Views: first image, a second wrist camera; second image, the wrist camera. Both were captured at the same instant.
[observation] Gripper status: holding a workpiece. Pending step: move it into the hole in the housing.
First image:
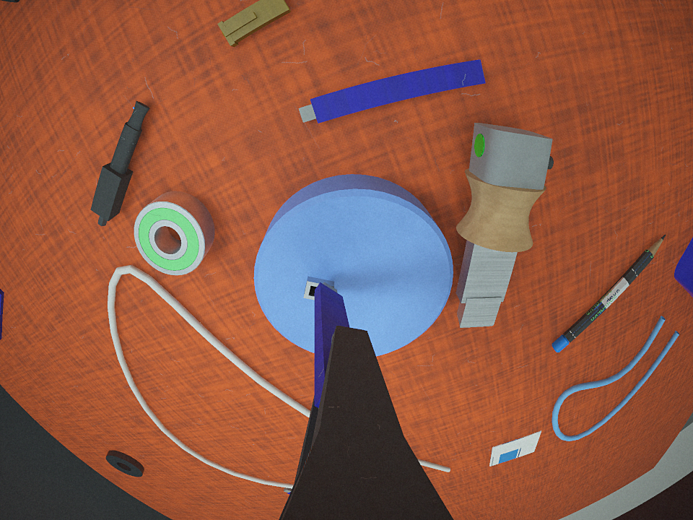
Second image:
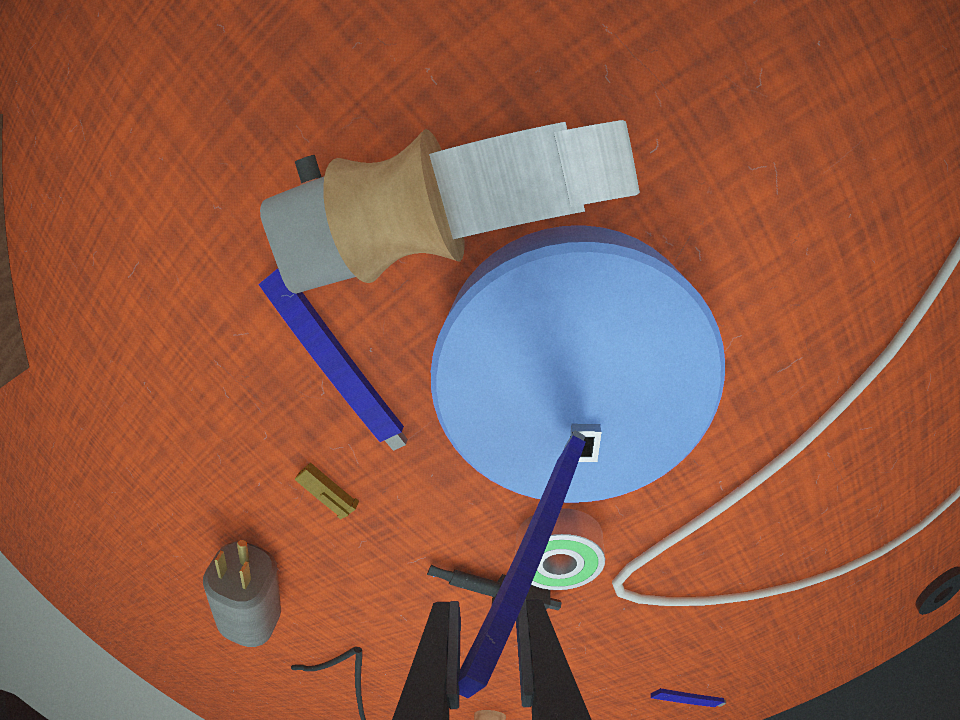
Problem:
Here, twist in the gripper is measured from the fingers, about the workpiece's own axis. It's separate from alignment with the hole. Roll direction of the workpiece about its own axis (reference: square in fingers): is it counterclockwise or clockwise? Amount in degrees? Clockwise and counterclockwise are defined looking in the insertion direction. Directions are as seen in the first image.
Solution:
Clockwise, 21.3°
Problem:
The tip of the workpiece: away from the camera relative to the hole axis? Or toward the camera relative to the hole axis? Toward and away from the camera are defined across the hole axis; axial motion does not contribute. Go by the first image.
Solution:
Toward
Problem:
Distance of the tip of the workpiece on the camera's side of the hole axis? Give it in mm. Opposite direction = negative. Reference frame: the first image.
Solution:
2
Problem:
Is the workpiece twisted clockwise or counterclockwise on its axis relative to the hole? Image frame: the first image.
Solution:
Clockwise
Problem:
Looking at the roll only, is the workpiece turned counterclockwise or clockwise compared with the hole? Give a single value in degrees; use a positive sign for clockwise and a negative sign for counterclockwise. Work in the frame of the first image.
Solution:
21.5
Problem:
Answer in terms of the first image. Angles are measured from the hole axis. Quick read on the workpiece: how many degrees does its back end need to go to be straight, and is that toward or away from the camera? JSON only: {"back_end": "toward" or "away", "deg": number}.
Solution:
{"back_end": "away", "deg": 15.9}
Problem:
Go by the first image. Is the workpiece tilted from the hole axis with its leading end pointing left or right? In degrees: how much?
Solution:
Left, 2.1°
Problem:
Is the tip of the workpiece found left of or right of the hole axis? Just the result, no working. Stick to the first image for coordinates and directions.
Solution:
Right
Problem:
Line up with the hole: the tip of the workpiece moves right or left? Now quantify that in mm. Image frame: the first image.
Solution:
Left, 3 mm
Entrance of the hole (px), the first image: (318, 292)
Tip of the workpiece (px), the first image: (328, 288)
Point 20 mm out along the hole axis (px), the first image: (316, 326)
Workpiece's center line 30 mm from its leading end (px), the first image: (331, 320)
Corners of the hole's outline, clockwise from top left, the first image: (311, 286), (328, 289), (326, 298), (309, 295)
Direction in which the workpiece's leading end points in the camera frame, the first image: [-0.09, -0.22, 0.97]
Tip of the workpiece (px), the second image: (575, 439)
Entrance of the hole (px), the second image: (585, 447)
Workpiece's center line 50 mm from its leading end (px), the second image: (512, 592)
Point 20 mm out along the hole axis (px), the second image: (591, 498)
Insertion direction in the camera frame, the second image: [0.11, -0.45, 0.88]
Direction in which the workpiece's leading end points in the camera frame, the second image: [0.38, -0.44, 0.82]
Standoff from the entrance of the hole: 1 mm
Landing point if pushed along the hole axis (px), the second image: (575, 437)
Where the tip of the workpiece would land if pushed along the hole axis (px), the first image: (328, 287)
